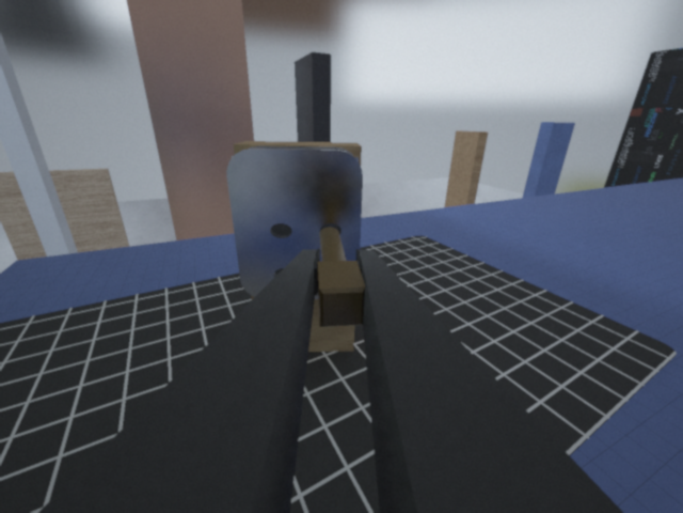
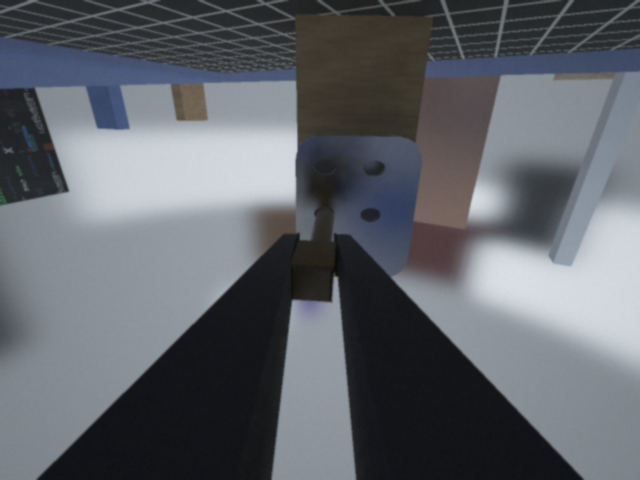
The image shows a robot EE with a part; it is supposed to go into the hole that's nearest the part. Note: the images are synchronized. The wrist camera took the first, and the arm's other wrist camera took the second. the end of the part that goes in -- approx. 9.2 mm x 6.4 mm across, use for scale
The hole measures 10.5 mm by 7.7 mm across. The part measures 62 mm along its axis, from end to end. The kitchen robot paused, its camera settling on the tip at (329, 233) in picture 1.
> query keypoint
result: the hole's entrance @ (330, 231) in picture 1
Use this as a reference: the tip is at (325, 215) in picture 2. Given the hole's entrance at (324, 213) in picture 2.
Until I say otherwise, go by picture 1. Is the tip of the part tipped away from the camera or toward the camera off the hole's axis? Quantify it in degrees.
0°
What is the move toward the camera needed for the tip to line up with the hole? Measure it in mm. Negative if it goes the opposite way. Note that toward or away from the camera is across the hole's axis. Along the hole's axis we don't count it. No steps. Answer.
0
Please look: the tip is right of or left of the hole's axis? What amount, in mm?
left, 1 mm
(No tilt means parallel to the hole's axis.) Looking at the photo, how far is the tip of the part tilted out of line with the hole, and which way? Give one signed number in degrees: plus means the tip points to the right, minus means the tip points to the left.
-4°
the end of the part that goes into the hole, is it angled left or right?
left
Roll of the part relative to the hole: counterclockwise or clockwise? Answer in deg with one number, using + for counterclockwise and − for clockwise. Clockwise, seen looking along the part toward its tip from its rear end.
0
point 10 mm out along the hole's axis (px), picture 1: (330, 238)
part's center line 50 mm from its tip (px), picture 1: (338, 287)
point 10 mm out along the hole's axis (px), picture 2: (324, 220)
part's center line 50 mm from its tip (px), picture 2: (315, 265)
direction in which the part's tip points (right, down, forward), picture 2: [0.08, -0.38, 0.92]
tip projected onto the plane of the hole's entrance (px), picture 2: (325, 213)
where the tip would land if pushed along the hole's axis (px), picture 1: (329, 231)
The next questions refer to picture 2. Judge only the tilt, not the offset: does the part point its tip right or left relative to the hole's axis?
right
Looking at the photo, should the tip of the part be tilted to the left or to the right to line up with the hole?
To the left.
